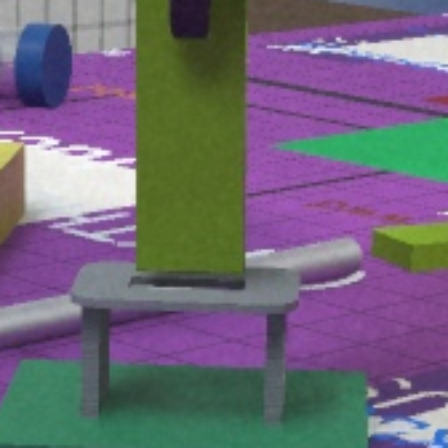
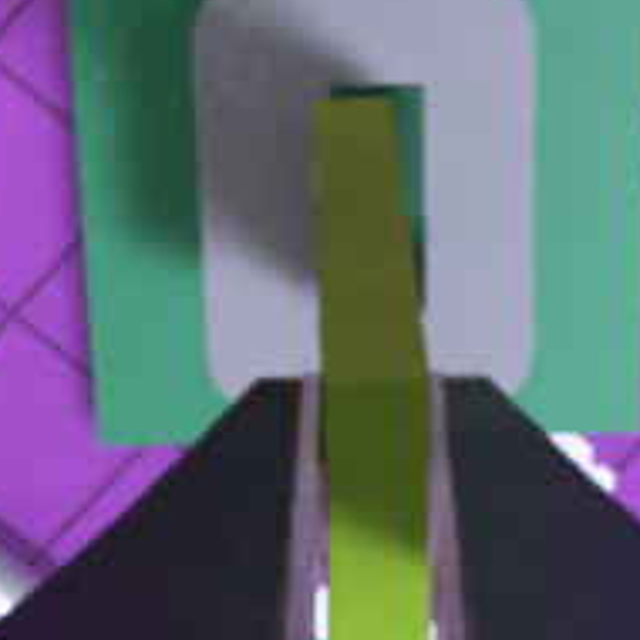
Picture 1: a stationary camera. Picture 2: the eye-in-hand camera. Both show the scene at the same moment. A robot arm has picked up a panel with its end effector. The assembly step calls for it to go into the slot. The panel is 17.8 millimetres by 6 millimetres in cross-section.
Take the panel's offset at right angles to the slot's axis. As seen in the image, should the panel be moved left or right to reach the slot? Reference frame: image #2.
Right
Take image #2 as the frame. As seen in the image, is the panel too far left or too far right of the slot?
Too far left
